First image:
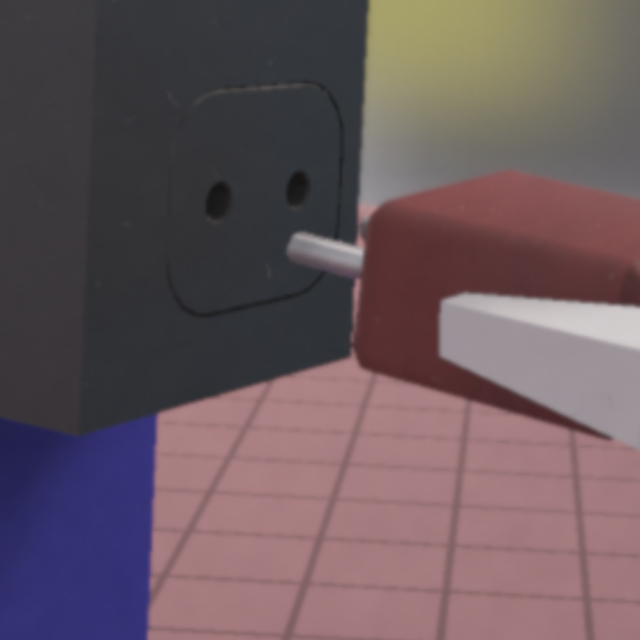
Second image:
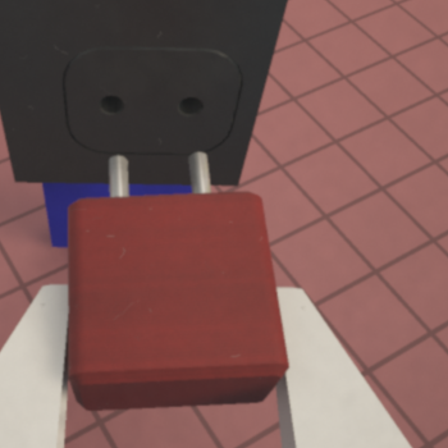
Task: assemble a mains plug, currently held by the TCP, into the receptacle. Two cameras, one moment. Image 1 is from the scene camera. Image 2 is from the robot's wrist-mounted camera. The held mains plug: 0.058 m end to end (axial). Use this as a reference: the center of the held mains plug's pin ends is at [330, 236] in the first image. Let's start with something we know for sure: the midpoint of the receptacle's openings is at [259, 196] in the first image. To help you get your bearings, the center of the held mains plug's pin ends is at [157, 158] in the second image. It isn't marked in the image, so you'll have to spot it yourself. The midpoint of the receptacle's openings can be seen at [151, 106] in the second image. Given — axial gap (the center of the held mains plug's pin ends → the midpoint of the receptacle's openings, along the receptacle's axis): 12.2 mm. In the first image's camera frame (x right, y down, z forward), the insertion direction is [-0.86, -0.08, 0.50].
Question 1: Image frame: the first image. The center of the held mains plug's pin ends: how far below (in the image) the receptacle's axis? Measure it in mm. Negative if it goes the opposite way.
4.3

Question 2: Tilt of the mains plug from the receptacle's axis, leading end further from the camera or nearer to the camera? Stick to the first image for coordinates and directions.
nearer

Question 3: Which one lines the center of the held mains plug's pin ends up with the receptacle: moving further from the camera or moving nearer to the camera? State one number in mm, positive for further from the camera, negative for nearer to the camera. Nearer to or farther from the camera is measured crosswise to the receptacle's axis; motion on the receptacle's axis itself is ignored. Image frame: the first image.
-2.5

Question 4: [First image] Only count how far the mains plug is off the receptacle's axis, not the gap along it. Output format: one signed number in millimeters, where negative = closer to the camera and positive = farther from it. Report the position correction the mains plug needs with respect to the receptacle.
-2.5

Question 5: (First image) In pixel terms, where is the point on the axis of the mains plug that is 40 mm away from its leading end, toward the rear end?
[572, 298]

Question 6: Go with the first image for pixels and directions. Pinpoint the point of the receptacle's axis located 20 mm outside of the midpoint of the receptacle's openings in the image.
[369, 212]

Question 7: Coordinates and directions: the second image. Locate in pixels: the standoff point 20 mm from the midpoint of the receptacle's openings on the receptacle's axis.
[152, 169]

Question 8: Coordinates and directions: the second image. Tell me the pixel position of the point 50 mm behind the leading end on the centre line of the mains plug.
[174, 358]

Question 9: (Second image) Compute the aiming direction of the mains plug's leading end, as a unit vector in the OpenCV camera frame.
[-0.05, -0.91, 0.42]

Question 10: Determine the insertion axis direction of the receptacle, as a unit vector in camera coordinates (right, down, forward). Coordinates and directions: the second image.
[0.01, -0.87, 0.50]

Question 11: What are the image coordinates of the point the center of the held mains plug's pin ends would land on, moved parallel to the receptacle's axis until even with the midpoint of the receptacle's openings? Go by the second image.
[156, 120]

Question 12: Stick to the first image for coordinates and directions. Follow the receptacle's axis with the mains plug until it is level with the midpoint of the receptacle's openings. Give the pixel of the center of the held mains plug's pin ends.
[265, 226]

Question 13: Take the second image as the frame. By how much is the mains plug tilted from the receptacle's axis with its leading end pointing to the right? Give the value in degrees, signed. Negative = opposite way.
-3

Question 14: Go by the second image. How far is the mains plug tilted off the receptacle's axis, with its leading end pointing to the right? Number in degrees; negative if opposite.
-3
